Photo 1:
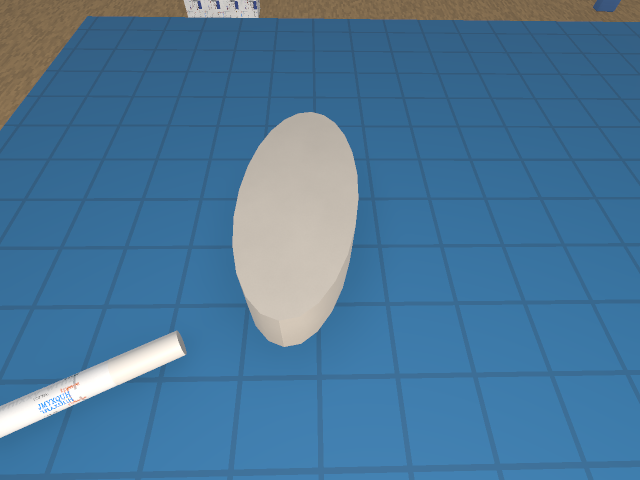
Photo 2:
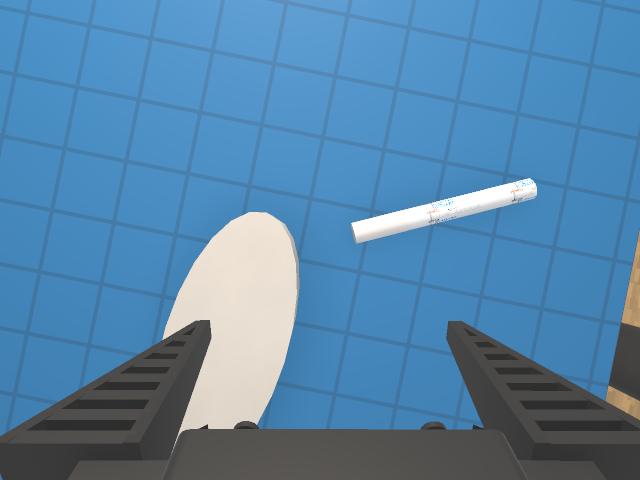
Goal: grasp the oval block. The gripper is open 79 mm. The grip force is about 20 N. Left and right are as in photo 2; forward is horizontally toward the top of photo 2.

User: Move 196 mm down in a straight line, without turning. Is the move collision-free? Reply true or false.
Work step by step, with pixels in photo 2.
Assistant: Path of the gripper's tip: (329, 329) to (321, 276)
Height above the table: 187 mm to -9 mm
After 142 mm, a finger hits the oval block at (259, 288).
Answer: false
